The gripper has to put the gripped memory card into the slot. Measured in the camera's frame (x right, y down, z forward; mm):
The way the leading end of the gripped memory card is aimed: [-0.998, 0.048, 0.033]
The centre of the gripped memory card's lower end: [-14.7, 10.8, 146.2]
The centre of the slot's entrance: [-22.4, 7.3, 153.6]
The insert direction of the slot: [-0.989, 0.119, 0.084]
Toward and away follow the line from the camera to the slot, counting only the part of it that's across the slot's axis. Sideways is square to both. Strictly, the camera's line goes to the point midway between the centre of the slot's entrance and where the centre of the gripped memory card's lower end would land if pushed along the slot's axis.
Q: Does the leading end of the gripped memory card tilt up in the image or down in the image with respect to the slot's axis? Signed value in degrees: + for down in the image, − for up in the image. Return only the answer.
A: -4
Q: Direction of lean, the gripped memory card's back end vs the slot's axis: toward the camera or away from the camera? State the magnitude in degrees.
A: away, 3 degrees
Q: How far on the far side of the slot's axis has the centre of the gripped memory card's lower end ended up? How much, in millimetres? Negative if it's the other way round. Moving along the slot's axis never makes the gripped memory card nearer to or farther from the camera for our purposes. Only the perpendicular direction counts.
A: -6.5
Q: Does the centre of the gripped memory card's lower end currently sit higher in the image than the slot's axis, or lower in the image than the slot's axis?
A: lower
